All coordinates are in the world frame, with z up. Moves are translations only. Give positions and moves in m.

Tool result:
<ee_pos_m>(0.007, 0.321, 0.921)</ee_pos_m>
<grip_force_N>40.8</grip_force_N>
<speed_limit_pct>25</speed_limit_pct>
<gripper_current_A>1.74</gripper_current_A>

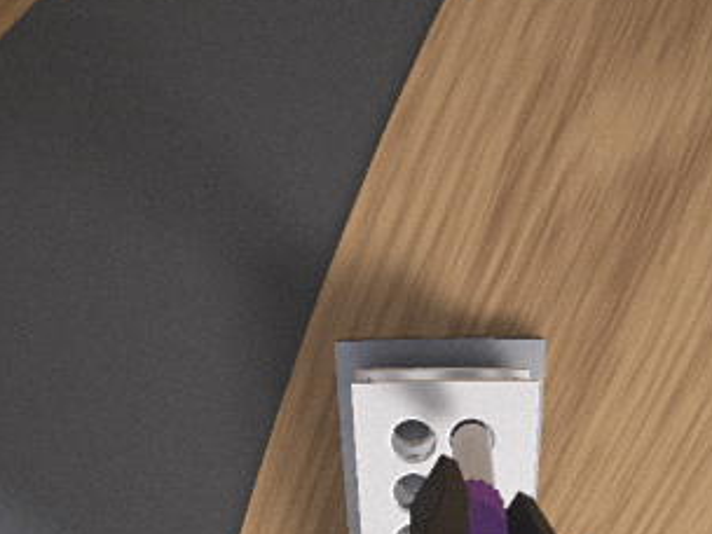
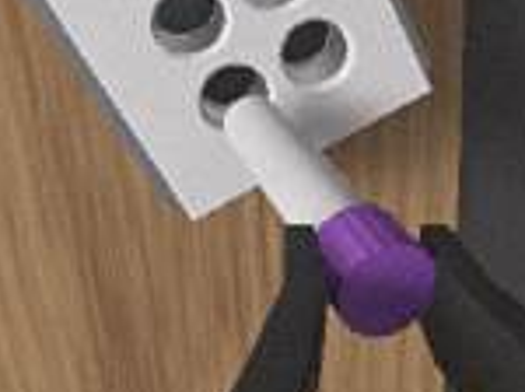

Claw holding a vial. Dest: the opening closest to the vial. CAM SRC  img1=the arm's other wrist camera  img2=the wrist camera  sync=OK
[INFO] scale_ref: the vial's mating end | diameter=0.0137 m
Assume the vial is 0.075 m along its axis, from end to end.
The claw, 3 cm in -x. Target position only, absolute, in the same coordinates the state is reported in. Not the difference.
(-0.023, 0.321, 0.921)

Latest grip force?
40.8 N
